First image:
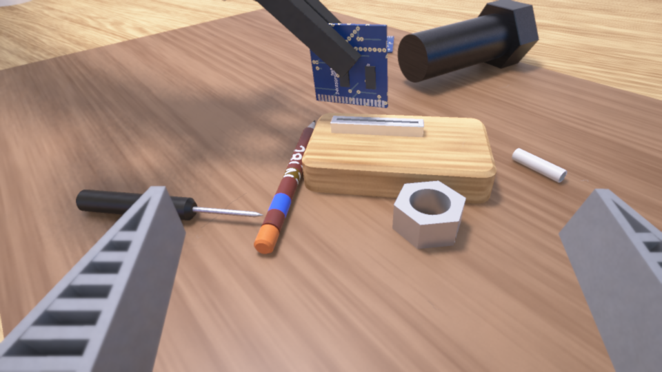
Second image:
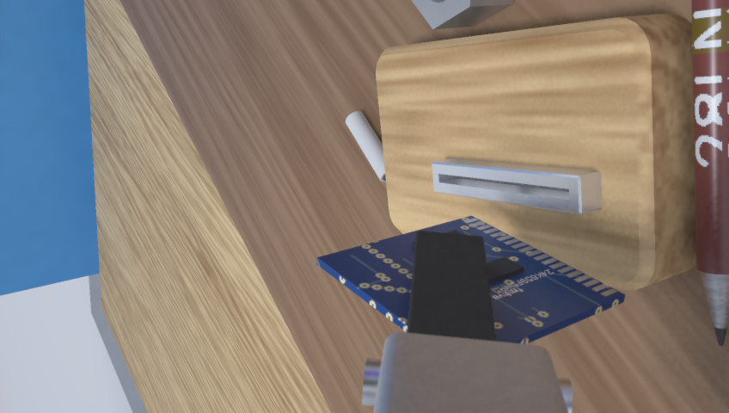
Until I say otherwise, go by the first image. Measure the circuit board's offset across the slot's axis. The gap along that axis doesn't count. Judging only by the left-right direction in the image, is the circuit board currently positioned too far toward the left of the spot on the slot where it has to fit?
Yes
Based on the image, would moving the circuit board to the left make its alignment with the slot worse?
Yes
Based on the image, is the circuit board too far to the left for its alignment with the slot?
Yes
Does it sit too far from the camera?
Yes.
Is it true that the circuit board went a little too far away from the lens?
Yes
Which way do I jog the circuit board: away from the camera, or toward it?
toward
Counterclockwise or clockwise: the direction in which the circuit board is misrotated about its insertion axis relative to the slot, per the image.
clockwise
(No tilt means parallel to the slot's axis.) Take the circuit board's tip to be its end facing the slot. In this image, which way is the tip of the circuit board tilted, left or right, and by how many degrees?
Right, 3 degrees
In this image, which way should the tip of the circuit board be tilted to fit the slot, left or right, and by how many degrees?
Left, 3 degrees
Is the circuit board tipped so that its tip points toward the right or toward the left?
Its tip points toward the right.
